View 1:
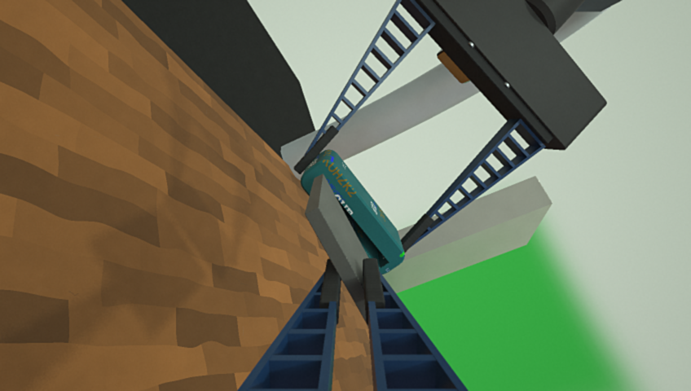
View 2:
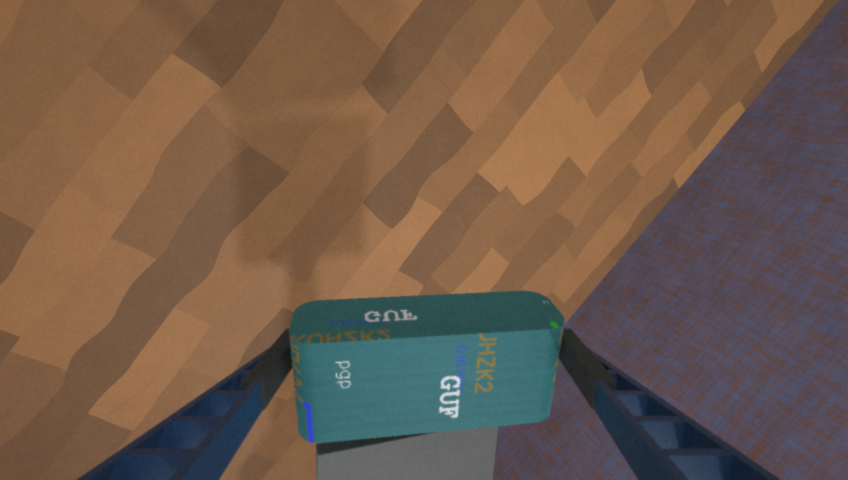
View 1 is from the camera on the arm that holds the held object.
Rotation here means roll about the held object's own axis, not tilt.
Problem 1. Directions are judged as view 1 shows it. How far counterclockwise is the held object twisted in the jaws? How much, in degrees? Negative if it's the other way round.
27
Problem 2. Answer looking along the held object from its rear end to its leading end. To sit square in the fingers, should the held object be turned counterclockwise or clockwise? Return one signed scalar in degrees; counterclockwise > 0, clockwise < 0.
-27
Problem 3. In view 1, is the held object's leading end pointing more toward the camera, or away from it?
away
